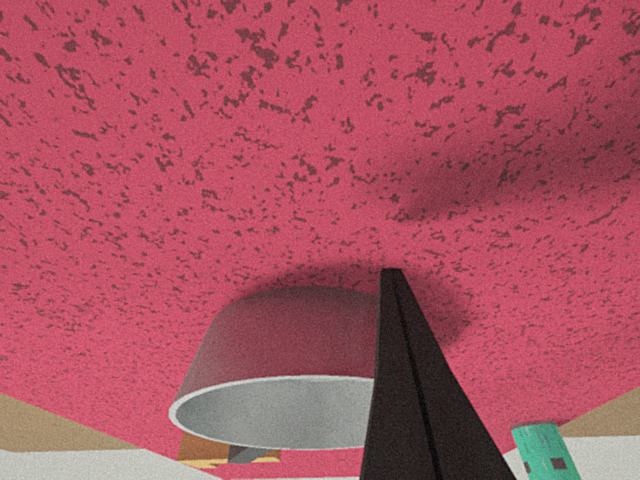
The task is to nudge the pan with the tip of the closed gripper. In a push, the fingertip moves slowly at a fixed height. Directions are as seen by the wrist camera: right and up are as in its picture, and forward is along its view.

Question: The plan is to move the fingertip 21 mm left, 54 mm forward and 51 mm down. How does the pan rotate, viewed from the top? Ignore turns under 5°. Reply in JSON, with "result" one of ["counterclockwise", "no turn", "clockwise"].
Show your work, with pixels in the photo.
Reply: The push goes from (389, 271) to (331, 352).
In the photo, it goes mostly down.
The center of mass is at (308, 371). Projected to the push's height, it's at (307, 382).
The push's line passes through the center of mass.
Pushing down, through the center of mass, slides it with almost no turn.
Answer: {"result": "no turn"}

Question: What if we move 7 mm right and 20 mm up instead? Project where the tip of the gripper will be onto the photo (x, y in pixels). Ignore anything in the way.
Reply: (408, 219)

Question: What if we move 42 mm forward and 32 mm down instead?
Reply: (371, 324)

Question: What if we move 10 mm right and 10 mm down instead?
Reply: (414, 297)

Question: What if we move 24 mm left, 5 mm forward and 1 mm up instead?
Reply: (326, 267)

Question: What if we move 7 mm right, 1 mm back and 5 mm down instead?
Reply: (409, 285)

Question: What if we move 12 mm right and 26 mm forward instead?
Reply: (402, 266)
